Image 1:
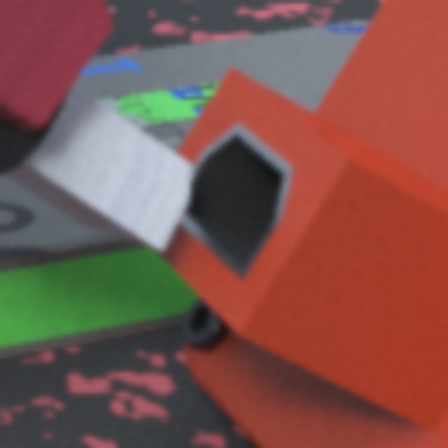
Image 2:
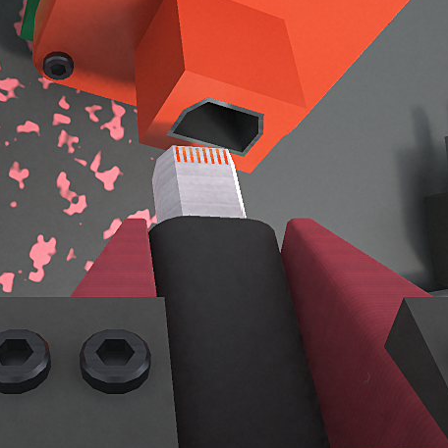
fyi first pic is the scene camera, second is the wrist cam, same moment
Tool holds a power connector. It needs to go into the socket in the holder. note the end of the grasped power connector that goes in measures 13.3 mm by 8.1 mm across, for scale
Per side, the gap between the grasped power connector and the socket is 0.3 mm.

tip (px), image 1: (143, 198)
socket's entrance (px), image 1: (234, 194)
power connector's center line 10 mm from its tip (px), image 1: (62, 144)
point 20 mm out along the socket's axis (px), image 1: (60, 102)
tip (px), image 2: (194, 163)
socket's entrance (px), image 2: (220, 126)
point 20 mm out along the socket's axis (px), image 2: (234, 221)
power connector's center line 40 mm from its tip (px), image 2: (231, 376)
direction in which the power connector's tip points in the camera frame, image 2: [-0.04, -0.78, 0.62]
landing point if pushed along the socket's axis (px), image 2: (191, 138)
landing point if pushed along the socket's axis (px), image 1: (192, 223)
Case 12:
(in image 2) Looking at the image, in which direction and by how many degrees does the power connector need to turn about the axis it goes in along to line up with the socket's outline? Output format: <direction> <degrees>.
clockwise 15
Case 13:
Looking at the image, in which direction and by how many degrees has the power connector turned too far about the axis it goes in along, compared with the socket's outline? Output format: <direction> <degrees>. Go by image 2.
counterclockwise 15
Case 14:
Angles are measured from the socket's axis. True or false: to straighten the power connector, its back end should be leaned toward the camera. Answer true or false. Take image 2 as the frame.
false
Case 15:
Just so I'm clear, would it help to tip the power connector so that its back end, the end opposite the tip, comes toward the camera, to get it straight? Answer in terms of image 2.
No
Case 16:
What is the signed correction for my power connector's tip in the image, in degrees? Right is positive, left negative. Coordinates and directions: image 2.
2°
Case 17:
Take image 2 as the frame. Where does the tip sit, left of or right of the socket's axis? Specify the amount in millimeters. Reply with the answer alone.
left, 5.2 mm
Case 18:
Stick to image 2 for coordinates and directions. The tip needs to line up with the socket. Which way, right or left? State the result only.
right
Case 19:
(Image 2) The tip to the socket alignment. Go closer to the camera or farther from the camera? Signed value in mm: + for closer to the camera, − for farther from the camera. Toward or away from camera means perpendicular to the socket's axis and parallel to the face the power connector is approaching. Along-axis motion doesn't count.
1.9
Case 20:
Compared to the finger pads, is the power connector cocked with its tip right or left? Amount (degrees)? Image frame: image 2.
left, 2°
